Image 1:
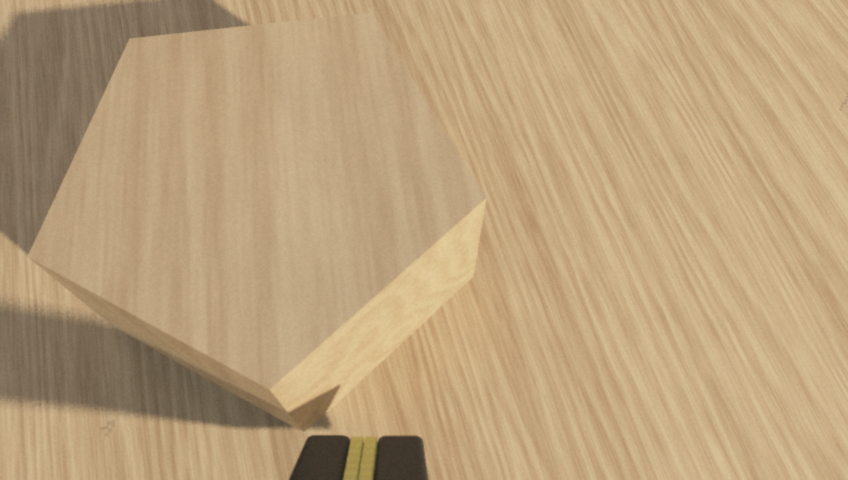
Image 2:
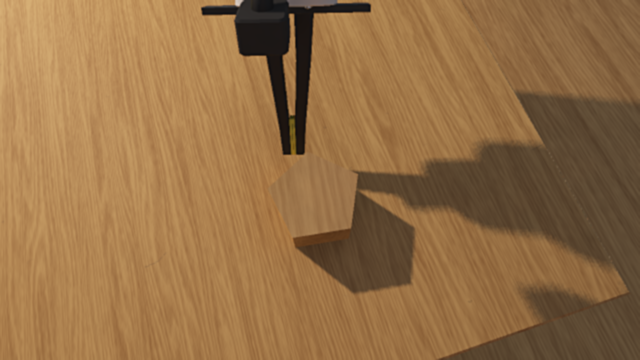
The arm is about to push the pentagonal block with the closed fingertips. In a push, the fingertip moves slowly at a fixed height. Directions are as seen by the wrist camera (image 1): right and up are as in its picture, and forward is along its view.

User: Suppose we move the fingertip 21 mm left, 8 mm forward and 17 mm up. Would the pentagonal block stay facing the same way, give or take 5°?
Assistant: No

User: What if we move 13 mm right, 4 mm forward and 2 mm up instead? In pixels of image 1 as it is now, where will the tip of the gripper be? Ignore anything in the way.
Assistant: [438, 444]

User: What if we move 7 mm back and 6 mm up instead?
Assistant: [362, 441]
